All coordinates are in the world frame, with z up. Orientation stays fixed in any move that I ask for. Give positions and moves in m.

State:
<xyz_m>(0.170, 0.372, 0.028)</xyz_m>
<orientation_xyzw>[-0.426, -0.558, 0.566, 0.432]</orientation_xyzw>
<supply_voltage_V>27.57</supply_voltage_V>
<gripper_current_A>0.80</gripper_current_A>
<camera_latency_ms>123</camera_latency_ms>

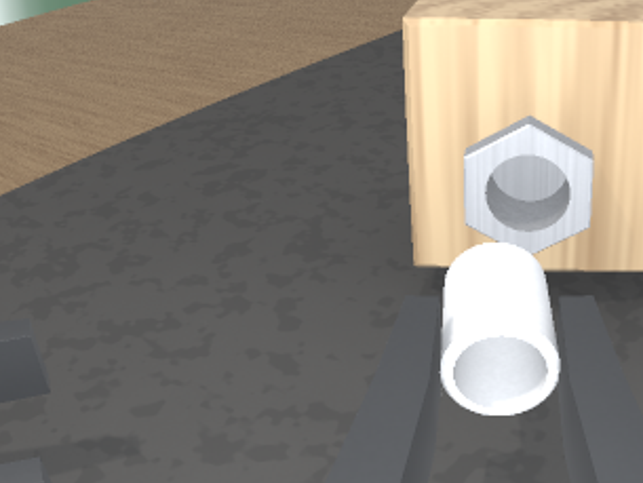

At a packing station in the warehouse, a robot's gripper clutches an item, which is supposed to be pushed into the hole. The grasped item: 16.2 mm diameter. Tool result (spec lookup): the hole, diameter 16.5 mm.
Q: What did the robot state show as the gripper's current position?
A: (0.170, 0.372, 0.028)
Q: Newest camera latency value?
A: 123 ms
